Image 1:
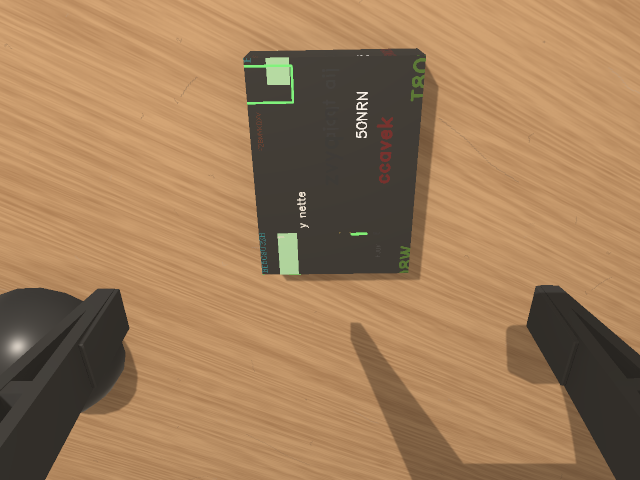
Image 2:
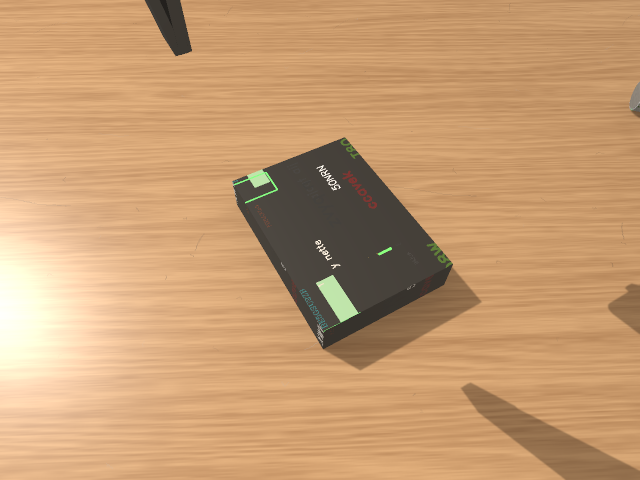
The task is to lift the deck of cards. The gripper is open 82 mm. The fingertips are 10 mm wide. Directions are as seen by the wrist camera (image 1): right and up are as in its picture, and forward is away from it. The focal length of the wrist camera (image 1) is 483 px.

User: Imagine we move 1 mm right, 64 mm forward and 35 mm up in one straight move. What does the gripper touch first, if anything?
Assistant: Nothing
